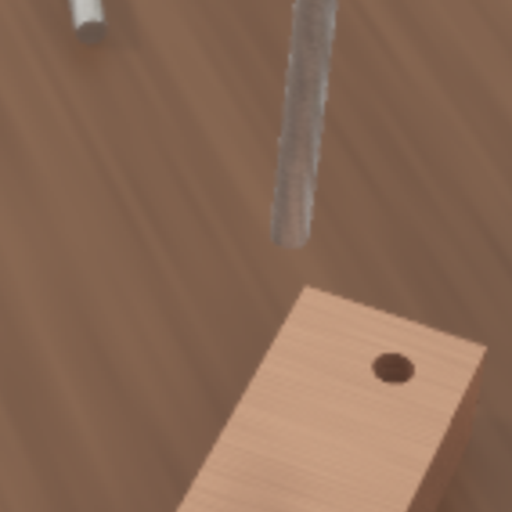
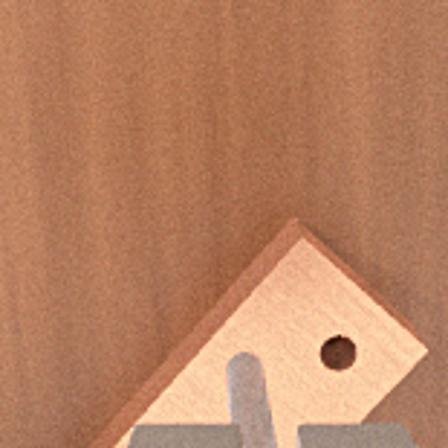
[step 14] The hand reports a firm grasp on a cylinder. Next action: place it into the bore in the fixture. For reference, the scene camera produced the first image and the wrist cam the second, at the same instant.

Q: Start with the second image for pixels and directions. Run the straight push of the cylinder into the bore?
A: No. Move the cylinder 12.6 mm right and 8.1 mm away from the camera. Then guide it straight in.
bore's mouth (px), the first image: (393, 368)
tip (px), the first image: (289, 235)
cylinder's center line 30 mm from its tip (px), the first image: (311, 45)
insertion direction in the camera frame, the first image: [-0.05, 0.75, 0.66]
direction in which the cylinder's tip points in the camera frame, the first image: [-0.05, 0.75, 0.66]
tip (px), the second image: (244, 370)
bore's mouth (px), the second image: (338, 353)
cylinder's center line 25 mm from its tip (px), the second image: (253, 438)
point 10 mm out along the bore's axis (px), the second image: (346, 373)
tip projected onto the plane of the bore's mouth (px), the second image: (239, 324)
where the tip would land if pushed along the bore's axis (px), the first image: (274, 365)

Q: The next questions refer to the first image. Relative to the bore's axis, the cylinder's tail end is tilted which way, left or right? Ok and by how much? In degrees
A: 0°
